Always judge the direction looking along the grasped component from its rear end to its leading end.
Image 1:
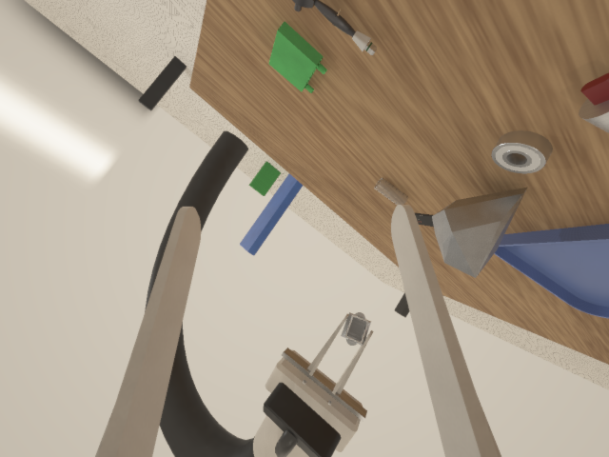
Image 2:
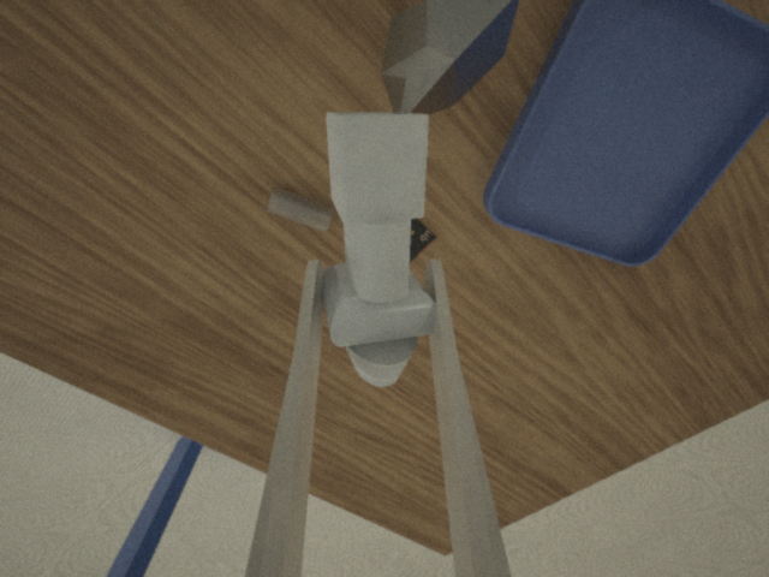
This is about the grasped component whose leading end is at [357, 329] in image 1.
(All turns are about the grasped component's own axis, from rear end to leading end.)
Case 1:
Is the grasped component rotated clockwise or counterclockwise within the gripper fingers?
clockwise
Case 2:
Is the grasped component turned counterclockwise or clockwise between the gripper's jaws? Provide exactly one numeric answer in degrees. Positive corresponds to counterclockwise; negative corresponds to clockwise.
-12
